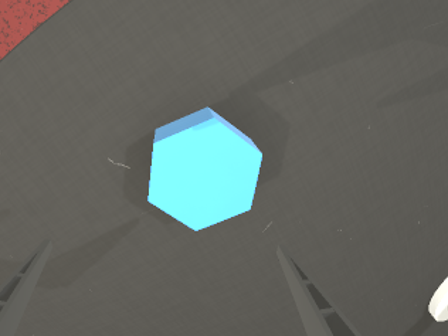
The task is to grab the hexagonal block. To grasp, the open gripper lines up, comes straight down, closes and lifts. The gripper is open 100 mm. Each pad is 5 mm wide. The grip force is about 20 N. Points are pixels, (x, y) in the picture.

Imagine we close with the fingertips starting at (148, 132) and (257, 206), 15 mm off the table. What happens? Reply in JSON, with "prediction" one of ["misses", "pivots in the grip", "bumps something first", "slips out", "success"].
{"prediction": "success"}
